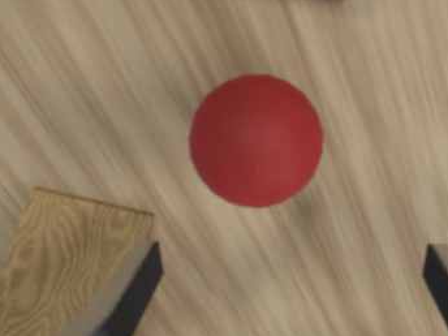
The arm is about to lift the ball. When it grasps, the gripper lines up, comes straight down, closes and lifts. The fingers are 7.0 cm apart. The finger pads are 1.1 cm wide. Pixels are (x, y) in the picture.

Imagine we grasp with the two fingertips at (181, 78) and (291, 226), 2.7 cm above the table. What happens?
It's held firmly, and lifts cleanly.
